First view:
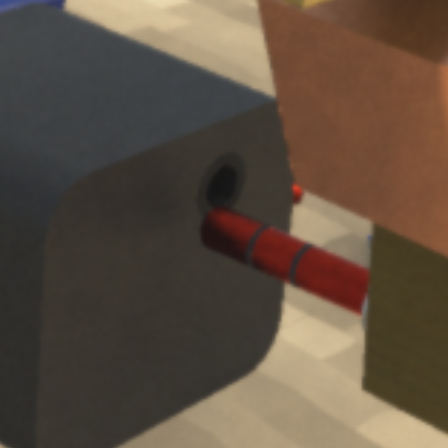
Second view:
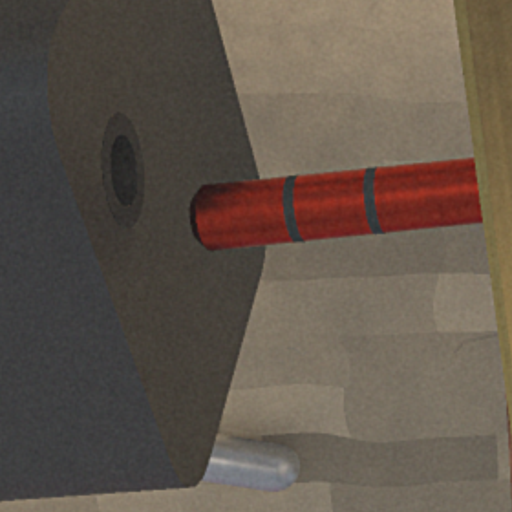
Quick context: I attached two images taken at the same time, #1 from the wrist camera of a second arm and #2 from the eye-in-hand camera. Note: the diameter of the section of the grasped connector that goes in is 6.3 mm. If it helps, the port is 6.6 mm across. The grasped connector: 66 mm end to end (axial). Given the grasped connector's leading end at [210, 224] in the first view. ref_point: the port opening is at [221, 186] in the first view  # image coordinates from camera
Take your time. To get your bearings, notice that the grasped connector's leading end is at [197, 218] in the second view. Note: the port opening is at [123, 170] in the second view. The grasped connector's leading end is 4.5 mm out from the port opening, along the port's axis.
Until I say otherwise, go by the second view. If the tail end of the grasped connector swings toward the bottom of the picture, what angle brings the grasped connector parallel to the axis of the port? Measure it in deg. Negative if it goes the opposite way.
2
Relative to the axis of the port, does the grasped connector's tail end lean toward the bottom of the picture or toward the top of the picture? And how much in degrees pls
Up, 2°
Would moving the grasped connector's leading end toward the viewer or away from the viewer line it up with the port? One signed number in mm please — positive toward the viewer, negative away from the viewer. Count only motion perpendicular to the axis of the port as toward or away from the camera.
5.8
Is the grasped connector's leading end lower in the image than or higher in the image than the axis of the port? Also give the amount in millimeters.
Lower, 4.9 mm
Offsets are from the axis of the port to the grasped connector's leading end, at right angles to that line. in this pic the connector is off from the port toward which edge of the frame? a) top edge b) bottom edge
b
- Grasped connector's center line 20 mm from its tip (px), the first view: [323, 274]
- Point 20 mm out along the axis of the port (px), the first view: [329, 235]
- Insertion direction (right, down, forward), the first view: [-0.78, -0.30, 0.55]
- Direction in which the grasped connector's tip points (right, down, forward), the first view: [-0.81, -0.29, 0.52]
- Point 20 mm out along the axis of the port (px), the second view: [345, 156]
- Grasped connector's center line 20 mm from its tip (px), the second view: [408, 197]
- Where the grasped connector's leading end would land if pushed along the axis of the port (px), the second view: [149, 222]
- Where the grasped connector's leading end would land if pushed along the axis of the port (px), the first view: [186, 213]
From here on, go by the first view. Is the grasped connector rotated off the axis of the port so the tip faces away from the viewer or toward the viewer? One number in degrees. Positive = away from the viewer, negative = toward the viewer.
-2
